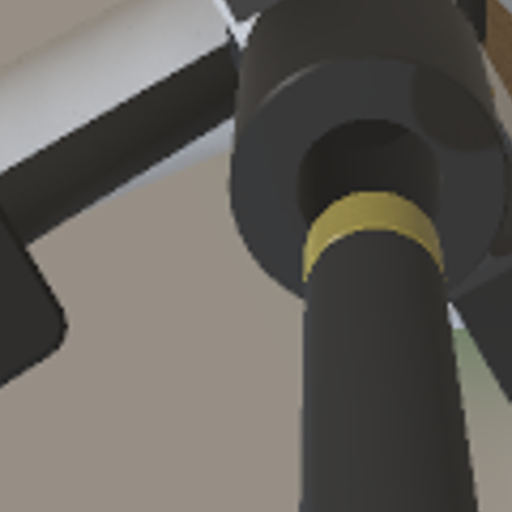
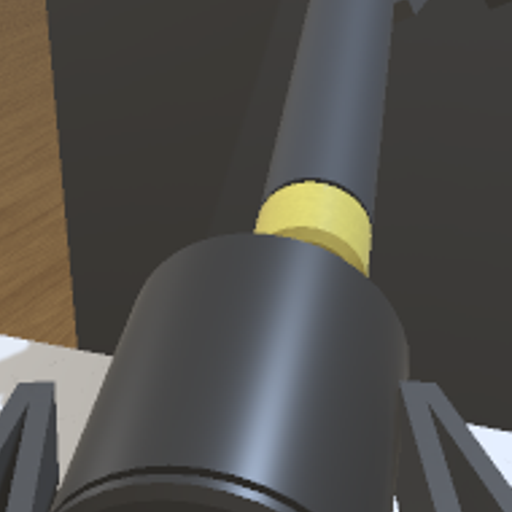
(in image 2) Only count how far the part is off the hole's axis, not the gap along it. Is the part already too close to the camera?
Yes
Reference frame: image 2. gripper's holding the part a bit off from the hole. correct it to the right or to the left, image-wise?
to the left
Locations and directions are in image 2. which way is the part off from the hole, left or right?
right
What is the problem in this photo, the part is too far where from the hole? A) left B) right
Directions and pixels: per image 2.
B
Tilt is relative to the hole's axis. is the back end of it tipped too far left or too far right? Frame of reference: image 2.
left
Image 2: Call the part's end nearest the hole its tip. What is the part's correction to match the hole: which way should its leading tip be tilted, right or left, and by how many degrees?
Left, 2 degrees
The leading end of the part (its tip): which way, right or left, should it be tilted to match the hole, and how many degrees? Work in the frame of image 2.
Left, 2°
